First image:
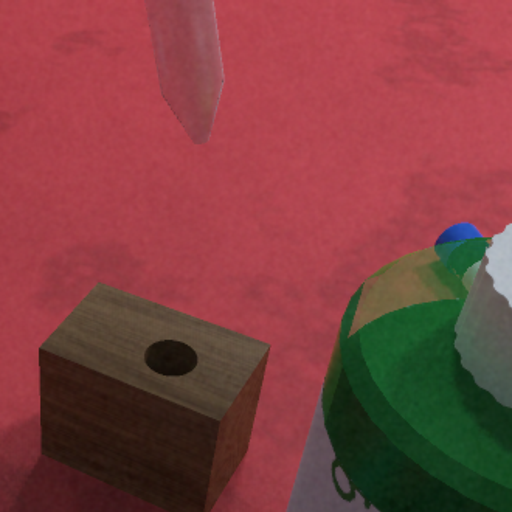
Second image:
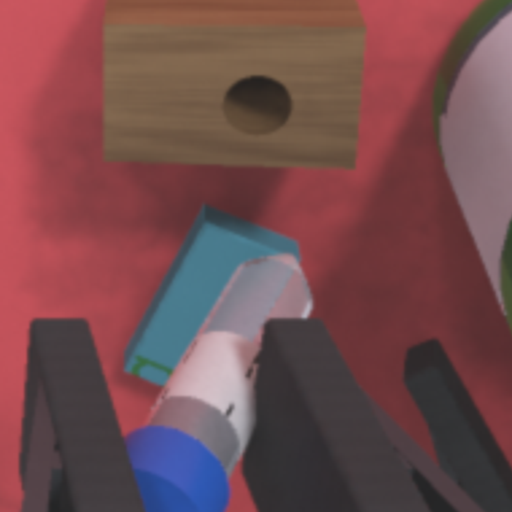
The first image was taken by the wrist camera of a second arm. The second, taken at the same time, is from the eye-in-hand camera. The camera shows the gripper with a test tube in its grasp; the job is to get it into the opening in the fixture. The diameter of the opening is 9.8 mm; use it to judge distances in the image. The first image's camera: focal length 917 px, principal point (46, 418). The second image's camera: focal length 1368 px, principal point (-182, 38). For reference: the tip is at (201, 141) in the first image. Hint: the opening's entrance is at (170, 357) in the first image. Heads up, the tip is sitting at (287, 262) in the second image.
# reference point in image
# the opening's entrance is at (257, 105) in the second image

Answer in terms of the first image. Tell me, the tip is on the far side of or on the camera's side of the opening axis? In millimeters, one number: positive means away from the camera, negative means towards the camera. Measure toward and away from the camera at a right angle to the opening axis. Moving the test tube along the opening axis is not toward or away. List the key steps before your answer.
The first image: tip at (201, 141), opening at (170, 357)
The second image: tip at (287, 262), opening at (257, 105)
Let g be the gap along the axis, d the offset away from the first image's camera, and s the offset to the right in the first image
s ≈ 0.8 mm
In the first image it looks 32.2 mm out along the axis: 0.74 g + 0.67 d = 32.2
In the second image it looks 18.9 mm out along the axis: 0.43 g - 0.88 d - 0.19 s = 18.9
Solving: g = 43.8 mm, d = -0.3 mm
=> -0.3
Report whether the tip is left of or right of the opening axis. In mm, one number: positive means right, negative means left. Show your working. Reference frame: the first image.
Tip at (201, 141), opening at (170, 357)
Gap along the axis ≈ 44.0 mm
Pushed straight in, it lands at (174, 359)
Its miss has a component of 4.2 px right
Scale that way ≈ 5.51 px/mm
Offset = 4.2 / 5.51 = 0.8 mm
=> 0.8
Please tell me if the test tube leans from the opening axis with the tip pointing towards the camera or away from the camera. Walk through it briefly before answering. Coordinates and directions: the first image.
If it were straight, the test tube would be seen about 61° from end-on
It's seen about 71° from end-on
Its rear end leans 71 - 61 = 10° away from the camera, so its tip points towards the camera
=> Towards
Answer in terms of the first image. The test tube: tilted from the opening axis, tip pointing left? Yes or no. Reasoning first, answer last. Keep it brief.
Tip at (201, 141)
10 mm back along its center line: (190, 73)
If it were straight, that would be at (209, 76)
The difference has a component of 19.0 px left
At about 7.16 px/mm, that's 19.0 / 7.16 = 2.7 mm
Its rear end leans asin(2.7 / 10) = 16° that way, so its tip points right
=> No
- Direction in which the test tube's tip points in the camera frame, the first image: [0.25, 0.80, 0.55]
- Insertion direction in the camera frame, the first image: [0.01, 0.69, 0.73]
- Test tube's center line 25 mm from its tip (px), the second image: (230, 368)
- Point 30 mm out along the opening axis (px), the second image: (271, 204)
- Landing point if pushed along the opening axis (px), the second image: (263, 106)
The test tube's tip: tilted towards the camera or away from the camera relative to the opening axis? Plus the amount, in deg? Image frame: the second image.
6 deg away
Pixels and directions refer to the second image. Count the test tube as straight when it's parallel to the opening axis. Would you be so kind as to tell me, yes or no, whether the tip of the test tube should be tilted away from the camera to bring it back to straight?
No
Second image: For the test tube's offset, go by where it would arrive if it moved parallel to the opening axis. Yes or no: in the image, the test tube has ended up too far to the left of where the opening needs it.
No
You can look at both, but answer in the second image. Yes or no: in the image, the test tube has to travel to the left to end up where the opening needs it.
Yes
